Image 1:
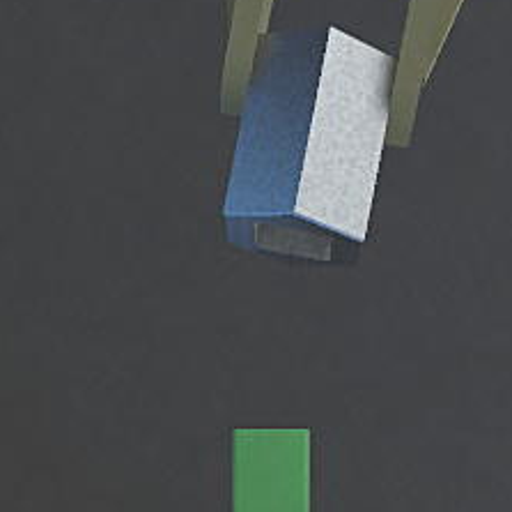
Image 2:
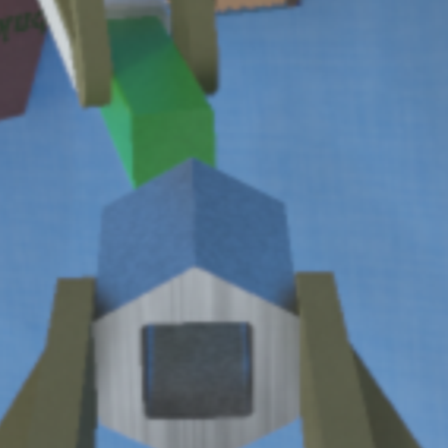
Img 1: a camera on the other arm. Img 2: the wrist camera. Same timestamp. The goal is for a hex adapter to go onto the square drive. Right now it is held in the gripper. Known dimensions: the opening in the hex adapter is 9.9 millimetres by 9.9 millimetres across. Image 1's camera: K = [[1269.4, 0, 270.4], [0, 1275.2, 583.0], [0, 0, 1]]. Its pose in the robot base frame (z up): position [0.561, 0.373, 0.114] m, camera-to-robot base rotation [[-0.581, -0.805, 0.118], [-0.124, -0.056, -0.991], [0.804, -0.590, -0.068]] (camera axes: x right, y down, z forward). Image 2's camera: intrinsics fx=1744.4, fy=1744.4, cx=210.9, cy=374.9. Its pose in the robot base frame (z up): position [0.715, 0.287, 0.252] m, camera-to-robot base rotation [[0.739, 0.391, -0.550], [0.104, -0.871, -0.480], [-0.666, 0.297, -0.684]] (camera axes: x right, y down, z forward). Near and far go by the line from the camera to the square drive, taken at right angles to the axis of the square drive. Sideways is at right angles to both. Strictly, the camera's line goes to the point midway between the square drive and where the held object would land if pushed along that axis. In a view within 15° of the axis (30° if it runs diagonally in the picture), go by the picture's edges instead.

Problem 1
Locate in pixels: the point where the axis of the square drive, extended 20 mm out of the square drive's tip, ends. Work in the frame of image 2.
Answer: (211, 226)
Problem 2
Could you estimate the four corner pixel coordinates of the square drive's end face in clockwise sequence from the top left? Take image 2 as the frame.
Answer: (130, 115), (214, 107), (216, 185), (133, 194)
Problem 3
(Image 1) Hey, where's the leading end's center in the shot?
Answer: (292, 242)
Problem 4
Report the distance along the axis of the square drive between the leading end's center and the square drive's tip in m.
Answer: 0.0250 m
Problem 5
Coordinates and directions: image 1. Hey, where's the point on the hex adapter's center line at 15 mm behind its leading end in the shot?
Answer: (314, 129)
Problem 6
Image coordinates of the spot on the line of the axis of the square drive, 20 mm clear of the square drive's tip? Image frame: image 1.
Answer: (270, 280)
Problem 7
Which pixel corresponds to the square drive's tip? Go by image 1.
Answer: (270, 436)
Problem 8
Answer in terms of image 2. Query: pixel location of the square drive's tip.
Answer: (174, 151)
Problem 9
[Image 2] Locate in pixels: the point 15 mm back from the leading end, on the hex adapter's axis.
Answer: (196, 324)
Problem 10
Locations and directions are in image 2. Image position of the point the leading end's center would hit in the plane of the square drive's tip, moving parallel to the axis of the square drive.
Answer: (149, 155)
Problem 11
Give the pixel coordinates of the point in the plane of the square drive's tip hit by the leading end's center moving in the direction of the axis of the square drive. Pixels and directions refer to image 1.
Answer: (292, 436)
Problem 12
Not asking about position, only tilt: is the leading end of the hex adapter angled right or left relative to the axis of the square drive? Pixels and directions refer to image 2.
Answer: right
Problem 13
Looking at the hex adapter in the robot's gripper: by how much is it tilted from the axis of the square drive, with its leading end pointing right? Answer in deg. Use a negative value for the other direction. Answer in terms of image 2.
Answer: 10
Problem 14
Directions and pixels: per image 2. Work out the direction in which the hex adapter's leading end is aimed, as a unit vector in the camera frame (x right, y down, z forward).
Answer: [-0.02, -0.51, 0.86]
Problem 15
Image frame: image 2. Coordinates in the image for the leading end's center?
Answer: (194, 251)
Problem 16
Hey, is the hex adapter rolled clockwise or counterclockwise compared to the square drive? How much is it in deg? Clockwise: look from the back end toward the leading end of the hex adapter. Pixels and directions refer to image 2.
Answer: 0°
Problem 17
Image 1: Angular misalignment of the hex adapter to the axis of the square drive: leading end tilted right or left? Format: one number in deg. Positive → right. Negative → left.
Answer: -11
